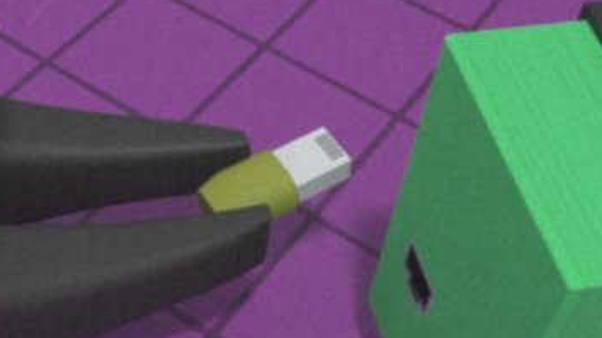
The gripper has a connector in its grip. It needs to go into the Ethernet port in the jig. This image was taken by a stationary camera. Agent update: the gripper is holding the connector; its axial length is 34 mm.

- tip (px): [337, 151]
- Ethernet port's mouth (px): [417, 278]
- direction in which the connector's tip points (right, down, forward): [0.87, -0.42, 0.26]
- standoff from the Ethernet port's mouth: 3.4 mm
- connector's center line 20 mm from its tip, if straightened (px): [254, 161]
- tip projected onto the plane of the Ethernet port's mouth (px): [351, 150]

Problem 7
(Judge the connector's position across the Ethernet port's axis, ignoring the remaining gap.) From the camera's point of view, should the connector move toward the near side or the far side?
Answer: Toward the near side.

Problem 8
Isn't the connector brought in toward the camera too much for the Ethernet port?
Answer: No

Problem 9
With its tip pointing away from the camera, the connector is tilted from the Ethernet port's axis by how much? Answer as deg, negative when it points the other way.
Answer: 5

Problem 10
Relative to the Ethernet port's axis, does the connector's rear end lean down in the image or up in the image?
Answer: down

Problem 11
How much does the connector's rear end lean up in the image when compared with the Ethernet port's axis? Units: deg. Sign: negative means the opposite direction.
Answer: -19

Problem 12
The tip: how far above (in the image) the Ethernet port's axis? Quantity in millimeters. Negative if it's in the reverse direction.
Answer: 29.6
